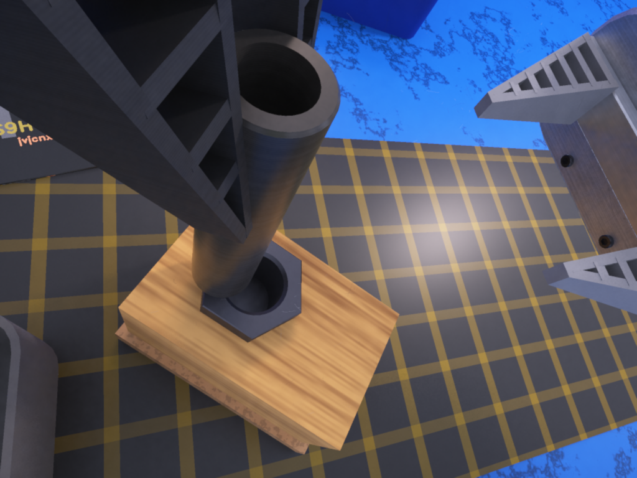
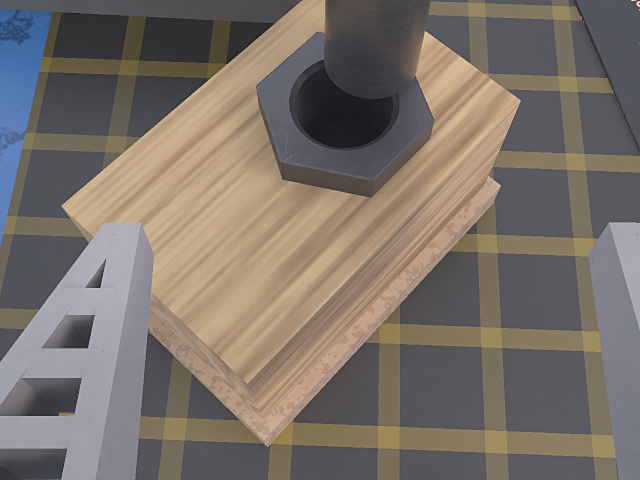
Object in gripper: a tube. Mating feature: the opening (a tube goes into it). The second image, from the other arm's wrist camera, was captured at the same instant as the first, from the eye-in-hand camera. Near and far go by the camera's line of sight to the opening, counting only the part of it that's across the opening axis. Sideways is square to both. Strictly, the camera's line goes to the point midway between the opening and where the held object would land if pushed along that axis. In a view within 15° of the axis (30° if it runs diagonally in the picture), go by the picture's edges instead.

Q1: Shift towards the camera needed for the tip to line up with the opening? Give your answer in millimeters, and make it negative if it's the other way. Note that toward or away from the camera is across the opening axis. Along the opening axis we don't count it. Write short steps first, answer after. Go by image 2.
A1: Image 2: tip at [371, 59], opening at [344, 102]
Image 1: tip at [223, 268], opening at [255, 281]
Let g be the gap along the axis, d the offset away from image 2's camera, and s the offset to the right in image 2
s ≈ 5.5 mm
In image 2 it looks 10.1 mm out along the axis: 0.54 g + 0.84 d - 0.02 s = 10.1
In image 1 it looks -2.8 mm out along the axis: 0.34 g - 0.6 d + 0.72 s = -2.8
Solving: g = 0.7 mm, d = 11.7 mm
Answer: +11.7
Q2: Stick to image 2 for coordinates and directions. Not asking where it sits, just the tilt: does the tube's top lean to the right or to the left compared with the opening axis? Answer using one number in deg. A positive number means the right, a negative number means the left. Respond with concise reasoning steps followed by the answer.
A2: Tip at [371, 59]
10 mm back along its center line: [374, 31]
If it were straight, that would be at [373, 33]
The difference has a component of 0.5 px to the right
At about 4.46 px/mm, that's 0.5 / 4.46 = 0.1 mm
Its top leans asin(0.1 / 10) = 1° that way, so its tip points to the left
Answer: +1
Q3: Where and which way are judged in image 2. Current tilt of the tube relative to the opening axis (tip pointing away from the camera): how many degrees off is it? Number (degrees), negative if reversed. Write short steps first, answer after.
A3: If it were straight, the tube would be seen about 36° from end-on
It's seen about 38° from end-on
Its top leans 38 - 36 = 2° further from the camera, so its tip points nearer to the camera
Answer: -2
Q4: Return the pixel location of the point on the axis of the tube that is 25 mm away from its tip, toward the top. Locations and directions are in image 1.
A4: [230, 243]
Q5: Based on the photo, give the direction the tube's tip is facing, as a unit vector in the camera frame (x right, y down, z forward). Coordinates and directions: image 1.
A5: [-0.30, 0.38, 0.87]
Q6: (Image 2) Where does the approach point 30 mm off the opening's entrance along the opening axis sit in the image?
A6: [348, 17]
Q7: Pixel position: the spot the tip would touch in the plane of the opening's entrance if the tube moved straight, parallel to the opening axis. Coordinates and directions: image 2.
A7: [370, 61]
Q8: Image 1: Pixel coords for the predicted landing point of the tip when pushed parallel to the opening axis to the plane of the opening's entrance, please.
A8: [222, 268]
